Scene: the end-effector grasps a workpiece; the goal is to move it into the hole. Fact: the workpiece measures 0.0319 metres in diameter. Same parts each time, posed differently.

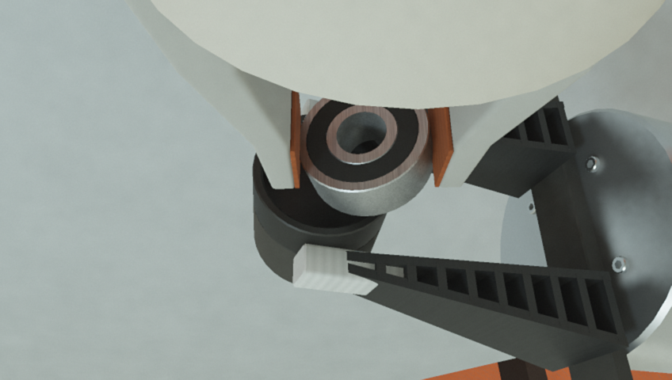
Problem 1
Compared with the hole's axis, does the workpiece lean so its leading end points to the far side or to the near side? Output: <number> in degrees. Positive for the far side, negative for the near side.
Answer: 5

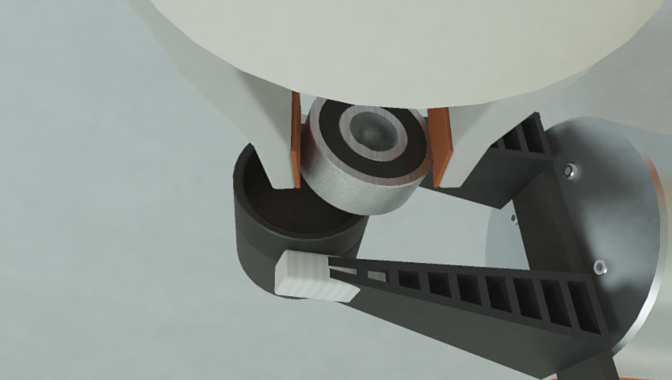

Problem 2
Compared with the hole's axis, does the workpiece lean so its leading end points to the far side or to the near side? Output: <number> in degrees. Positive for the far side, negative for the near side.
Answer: -2

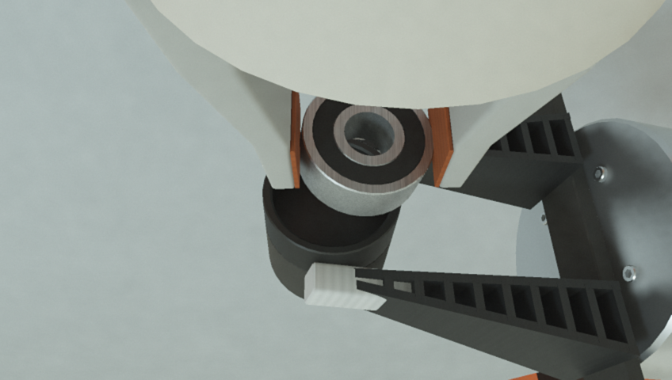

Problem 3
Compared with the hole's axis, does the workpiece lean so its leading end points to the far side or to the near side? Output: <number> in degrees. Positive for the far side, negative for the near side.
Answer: 4

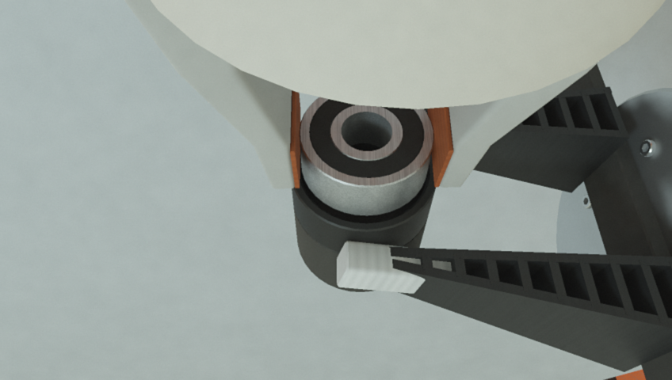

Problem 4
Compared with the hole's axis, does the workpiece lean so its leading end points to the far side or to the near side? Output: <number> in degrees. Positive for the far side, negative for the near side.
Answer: 0

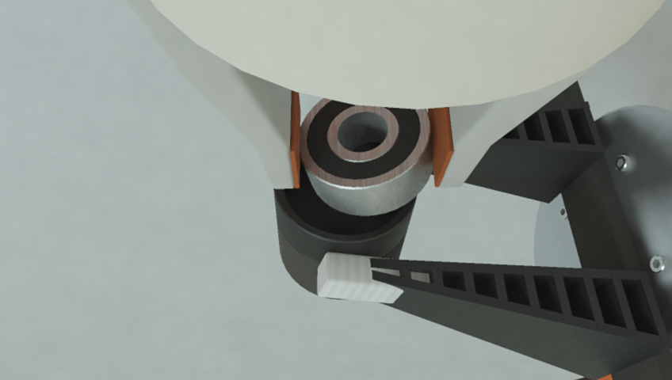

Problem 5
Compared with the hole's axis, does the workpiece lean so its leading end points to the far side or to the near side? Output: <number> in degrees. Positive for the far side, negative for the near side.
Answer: 2

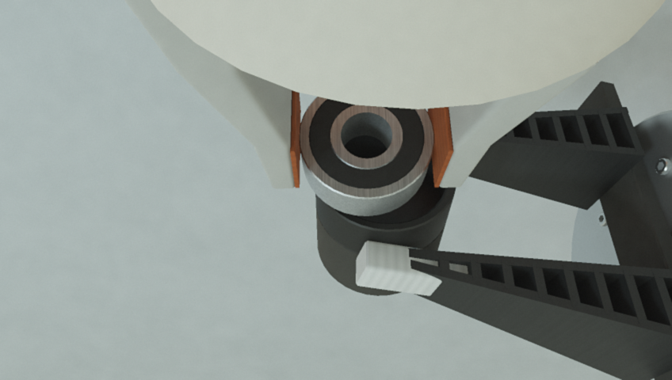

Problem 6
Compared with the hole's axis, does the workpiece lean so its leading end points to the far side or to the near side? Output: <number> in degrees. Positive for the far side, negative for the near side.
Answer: 15

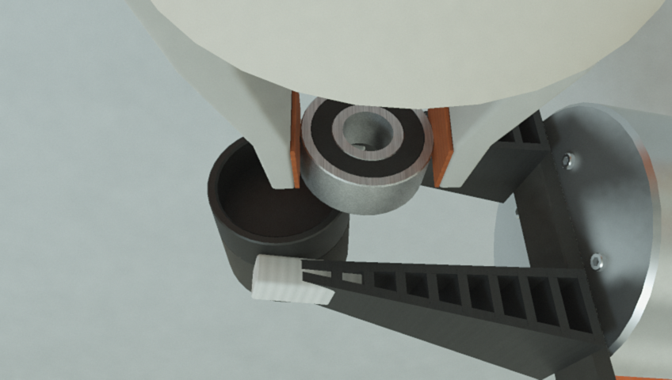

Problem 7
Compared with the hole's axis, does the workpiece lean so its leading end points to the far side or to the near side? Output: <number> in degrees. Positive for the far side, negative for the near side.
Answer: 0

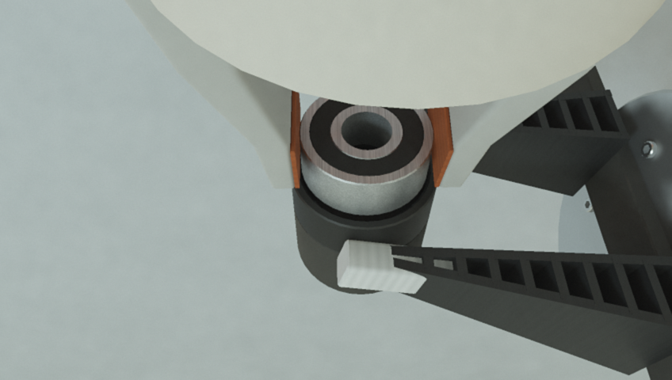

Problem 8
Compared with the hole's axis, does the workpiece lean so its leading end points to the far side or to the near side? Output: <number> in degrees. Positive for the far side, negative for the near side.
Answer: 0
